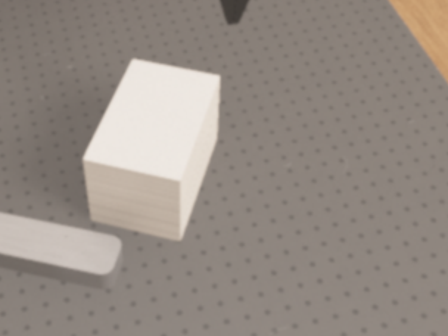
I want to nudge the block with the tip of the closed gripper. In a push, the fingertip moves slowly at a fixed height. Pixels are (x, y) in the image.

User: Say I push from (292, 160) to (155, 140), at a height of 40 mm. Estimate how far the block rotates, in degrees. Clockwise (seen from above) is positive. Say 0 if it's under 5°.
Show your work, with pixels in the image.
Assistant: In the image, it goes mostly left.
The center of mass is at (155, 147). Projected to the push's height, it's at (155, 125).
The push's line passes below the center of mass.
Pushing left, below the center of mass, turns it clockwise.
Answer: 21
